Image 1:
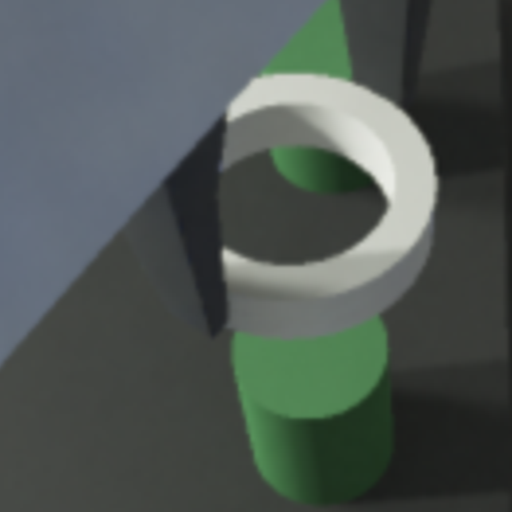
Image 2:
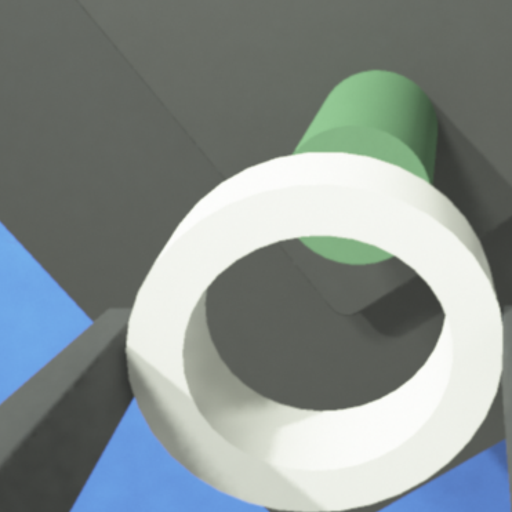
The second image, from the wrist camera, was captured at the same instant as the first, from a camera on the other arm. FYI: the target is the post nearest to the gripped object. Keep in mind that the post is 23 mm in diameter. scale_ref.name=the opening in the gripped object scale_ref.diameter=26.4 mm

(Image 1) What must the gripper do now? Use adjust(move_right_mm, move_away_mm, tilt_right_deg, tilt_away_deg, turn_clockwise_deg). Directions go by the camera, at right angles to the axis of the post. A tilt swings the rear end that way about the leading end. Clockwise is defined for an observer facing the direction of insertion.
adjust(-0.2, -1.7, -3, -4, 0)
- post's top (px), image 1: (309, 348)
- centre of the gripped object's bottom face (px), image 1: (293, 223)
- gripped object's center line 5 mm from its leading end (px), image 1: (291, 199)
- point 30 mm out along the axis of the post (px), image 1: (294, 241)
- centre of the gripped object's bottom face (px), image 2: (328, 308)
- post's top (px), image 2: (355, 196)
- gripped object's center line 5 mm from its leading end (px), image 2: (323, 335)
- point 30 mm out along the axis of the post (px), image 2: (318, 308)
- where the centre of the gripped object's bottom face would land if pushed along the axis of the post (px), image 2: (364, 190)
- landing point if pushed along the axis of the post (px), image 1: (309, 338)
